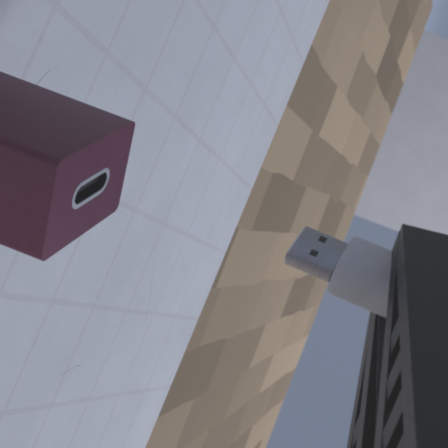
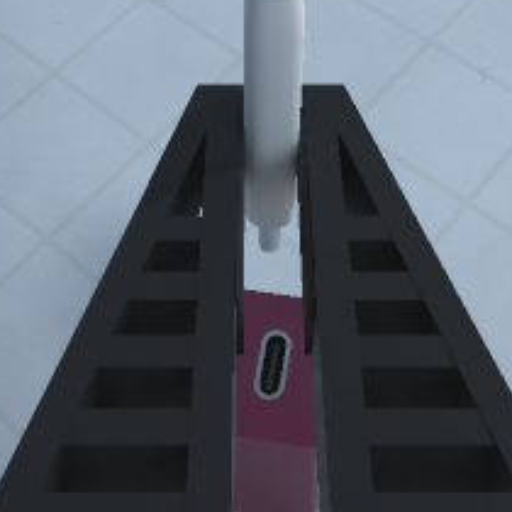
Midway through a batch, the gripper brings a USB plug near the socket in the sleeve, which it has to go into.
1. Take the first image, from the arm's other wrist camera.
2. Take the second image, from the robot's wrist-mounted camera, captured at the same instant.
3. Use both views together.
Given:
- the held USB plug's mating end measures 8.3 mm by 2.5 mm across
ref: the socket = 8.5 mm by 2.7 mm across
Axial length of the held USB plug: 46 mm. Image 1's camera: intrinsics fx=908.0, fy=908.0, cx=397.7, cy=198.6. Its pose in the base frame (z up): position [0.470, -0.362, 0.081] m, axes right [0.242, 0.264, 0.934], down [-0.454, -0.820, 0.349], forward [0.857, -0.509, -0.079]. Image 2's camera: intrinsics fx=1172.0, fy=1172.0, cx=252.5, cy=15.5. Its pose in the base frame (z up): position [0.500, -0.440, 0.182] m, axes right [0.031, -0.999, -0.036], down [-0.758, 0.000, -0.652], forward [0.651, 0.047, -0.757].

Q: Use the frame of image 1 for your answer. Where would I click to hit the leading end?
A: (294, 243)
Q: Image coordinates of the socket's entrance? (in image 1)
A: (91, 187)
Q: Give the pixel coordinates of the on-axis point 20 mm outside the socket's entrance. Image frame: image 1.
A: (224, 239)
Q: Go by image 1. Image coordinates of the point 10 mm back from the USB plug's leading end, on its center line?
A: (360, 271)
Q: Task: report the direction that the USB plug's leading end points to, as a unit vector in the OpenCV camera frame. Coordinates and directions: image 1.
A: [-0.92, -0.38, 0.06]
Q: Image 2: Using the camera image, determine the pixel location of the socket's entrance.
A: (272, 364)
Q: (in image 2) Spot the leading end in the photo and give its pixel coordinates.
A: (269, 222)
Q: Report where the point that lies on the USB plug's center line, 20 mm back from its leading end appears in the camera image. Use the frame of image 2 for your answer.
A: (271, 126)
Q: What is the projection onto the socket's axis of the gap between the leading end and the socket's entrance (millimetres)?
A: 28.5
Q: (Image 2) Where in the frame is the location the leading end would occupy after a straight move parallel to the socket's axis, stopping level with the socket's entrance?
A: (274, 330)
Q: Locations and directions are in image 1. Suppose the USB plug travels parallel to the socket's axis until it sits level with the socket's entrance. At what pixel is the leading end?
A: (109, 173)
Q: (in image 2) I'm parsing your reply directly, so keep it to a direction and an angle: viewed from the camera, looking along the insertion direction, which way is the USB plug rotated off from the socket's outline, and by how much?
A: counterclockwise 10°
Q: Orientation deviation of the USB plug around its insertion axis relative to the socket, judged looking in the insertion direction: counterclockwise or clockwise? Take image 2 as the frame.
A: counterclockwise
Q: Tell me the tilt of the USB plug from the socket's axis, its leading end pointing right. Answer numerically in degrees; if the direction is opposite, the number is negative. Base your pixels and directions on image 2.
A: -2
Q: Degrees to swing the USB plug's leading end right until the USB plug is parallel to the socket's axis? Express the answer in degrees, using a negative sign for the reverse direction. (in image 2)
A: 2
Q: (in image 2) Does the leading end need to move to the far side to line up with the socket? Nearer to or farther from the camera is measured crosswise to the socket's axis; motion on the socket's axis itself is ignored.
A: No
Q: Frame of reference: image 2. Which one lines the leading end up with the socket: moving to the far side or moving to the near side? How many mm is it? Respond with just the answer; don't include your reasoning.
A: 4.9 mm to the near side
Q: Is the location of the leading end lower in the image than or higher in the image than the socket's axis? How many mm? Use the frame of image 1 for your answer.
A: 2.8 mm higher
